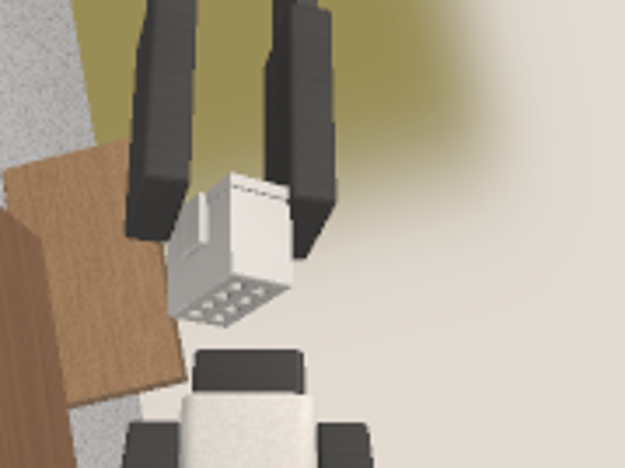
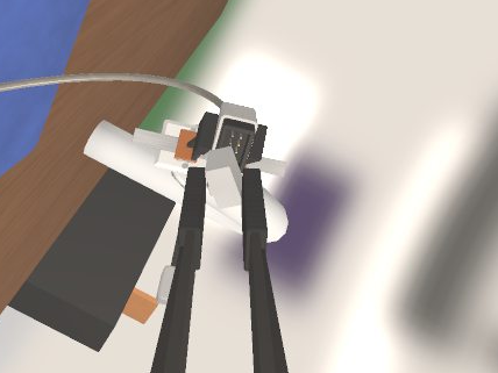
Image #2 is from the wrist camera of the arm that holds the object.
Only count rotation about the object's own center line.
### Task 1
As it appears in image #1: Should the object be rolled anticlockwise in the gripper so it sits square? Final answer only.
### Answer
yes

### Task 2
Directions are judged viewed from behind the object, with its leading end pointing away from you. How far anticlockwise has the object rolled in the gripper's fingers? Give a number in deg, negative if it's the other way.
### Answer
18

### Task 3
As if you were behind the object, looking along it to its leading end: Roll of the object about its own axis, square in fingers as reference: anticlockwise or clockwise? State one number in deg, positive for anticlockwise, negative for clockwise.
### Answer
18

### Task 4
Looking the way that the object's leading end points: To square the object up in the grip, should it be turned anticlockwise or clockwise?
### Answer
clockwise
